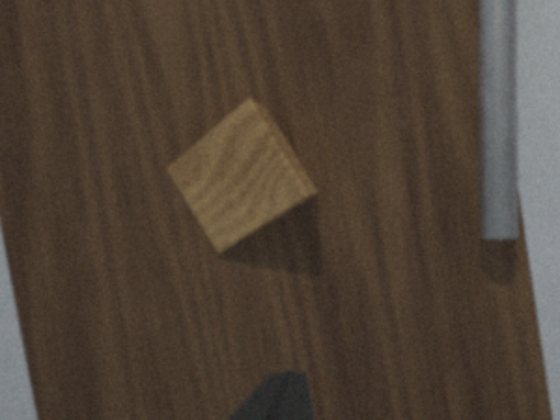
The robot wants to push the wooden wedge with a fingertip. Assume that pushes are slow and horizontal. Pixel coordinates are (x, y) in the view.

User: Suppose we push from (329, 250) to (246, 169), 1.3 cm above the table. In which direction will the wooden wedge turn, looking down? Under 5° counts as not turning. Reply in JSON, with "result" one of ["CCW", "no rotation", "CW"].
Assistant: {"result": "no rotation"}
